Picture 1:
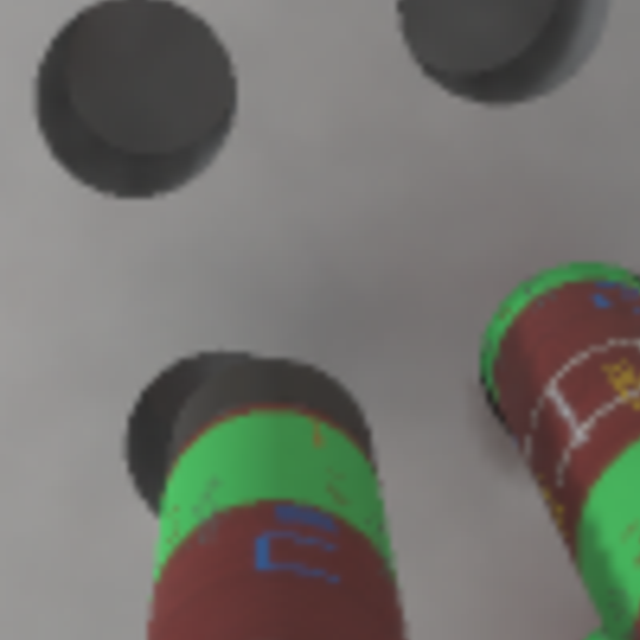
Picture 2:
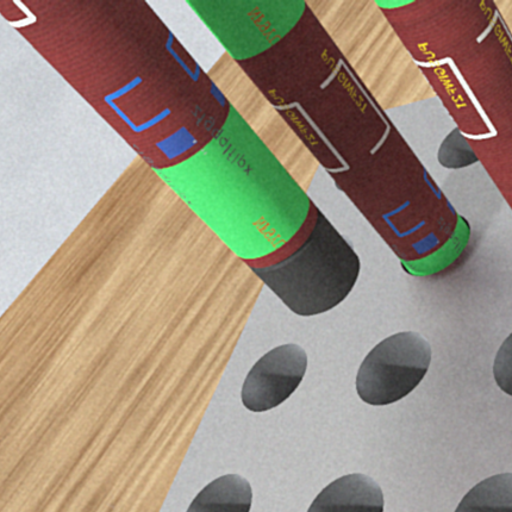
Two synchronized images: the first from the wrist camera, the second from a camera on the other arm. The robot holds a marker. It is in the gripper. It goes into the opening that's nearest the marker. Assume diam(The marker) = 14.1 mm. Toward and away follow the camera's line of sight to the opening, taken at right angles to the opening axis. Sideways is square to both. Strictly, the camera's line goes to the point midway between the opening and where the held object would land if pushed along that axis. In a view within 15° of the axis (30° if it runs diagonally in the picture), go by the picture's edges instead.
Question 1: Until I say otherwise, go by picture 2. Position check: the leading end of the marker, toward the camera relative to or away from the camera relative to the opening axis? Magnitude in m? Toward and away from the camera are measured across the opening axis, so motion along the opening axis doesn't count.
0.0051 m away

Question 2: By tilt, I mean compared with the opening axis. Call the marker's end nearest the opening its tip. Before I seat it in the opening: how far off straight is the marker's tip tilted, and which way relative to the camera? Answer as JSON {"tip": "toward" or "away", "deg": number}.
{"tip": "away", "deg": 2}

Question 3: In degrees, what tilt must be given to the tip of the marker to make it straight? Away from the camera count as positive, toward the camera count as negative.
-2°

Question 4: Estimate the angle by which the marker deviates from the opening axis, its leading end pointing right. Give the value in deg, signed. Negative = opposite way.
-1
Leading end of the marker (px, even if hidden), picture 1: (270, 451)
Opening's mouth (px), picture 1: (223, 446)
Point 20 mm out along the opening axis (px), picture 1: (219, 511)
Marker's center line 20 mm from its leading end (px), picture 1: (273, 538)
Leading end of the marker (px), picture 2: (326, 284)
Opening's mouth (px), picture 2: (392, 367)
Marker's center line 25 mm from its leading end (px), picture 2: (232, 181)
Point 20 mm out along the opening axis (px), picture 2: (327, 299)
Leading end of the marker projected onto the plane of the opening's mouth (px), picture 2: (386, 348)
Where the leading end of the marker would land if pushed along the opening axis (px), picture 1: (268, 397)

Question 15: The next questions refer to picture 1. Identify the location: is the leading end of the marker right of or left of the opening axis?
Right

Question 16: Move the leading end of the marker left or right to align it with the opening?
Left
